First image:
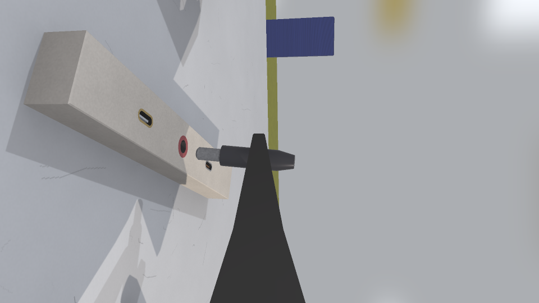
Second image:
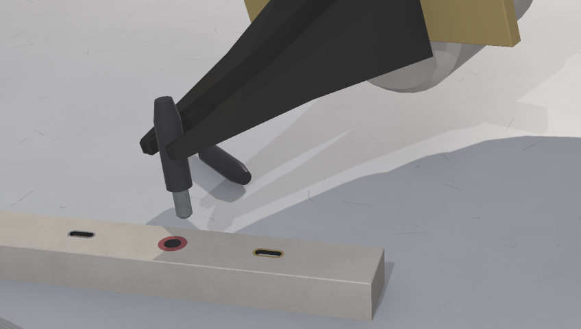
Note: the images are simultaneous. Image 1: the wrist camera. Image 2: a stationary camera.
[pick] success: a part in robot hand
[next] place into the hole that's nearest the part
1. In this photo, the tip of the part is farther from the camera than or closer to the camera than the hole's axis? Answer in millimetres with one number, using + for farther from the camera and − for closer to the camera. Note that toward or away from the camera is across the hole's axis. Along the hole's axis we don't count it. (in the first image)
-4.8
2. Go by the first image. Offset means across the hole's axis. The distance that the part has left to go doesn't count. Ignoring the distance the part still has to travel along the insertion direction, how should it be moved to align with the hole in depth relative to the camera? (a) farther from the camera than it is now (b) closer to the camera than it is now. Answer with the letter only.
a
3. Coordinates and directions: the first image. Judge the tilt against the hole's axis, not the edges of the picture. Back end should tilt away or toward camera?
toward
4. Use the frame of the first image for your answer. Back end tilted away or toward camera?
away
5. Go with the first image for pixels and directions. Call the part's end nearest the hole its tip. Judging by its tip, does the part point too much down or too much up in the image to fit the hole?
up
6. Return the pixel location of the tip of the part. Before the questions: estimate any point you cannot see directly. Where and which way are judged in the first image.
x=197, y=153
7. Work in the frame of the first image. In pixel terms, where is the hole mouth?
x=183, y=146
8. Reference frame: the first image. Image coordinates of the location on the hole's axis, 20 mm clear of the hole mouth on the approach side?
x=226, y=147
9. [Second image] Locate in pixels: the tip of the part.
x=185, y=216
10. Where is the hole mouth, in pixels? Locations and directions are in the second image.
x=172, y=243
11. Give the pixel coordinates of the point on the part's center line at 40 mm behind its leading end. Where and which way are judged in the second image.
x=164, y=104
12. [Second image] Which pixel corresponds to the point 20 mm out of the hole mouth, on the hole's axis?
x=166, y=191
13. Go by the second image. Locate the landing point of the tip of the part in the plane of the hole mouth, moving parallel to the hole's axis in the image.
x=187, y=238
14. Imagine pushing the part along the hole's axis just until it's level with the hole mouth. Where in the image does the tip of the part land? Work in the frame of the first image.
x=178, y=152
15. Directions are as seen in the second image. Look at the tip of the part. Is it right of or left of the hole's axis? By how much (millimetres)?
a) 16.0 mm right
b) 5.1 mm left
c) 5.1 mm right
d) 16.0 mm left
c
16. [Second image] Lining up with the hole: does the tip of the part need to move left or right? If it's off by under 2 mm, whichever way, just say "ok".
Left
